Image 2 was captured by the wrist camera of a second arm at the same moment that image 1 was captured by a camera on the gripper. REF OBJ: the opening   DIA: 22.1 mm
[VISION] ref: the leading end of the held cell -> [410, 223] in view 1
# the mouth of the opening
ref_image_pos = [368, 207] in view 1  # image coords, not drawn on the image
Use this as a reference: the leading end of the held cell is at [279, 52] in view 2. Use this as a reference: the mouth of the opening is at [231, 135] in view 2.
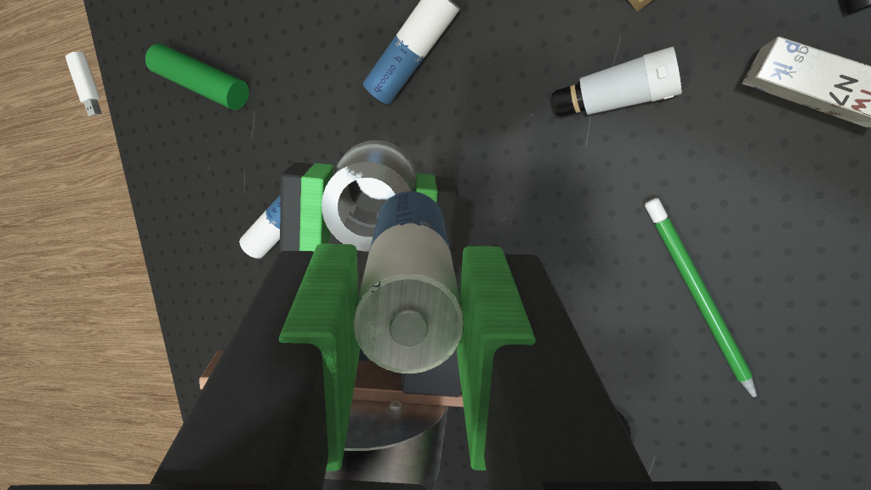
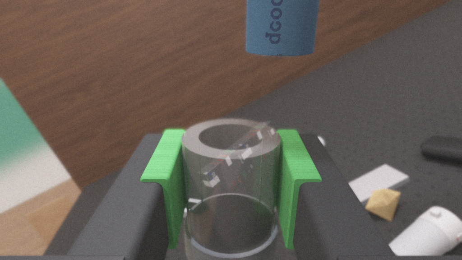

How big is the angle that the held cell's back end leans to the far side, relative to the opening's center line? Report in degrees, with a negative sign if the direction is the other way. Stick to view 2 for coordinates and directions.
0
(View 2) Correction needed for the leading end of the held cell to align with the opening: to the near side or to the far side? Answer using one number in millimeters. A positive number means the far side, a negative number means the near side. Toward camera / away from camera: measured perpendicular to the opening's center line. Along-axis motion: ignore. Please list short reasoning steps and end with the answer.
View 2: tip at [279, 52], opening at [231, 135]
View 1: tip at [410, 223], opening at [368, 207]
Let g be the gap along the axis, d the offset away from view 2's camera, and s the offset to the right in view 2
s ≈ 14.8 mm
In view 2 it looks 26.3 mm out along the axis: 0.92 g + 0.4 d - 0.03 s = 26.3
In view 1 it looks 0.6 mm out along the axis: 0.26 g - 0.96 d - 0.14 s = 0.6
Solving: g = 27.1 mm, d = 4.6 mm
Final answer: -4.6
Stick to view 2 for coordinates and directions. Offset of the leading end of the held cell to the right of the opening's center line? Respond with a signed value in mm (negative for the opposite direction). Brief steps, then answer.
Tip at [279, 52], opening at [231, 135]
Gap along the axis ≈ 27.3 mm
Pushed straight in, it lands at [274, 131]
Its miss has a component of 42.9 px right
Scale that way ≈ 2.89 px/mm
Offset = 42.9 / 2.89 = 14.8 mm
Final answer: 14.8
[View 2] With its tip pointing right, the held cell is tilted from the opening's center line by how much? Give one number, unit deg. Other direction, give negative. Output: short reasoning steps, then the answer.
Tip at [279, 52]
10 mm back along its center line: [281, 17]
If it were straight, that would be at [281, 17]
The difference has a component of 0.0 px right
At about 3.35 px/mm, that's 0.0 / 3.35 = 0.0 mm
Its back end leans asin(0.0 / 10) = 0° that way
Final answer: 0
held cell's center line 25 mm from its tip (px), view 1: [410, 249]
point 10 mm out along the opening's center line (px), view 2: [231, 107]
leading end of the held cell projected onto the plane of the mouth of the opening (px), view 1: [410, 203]
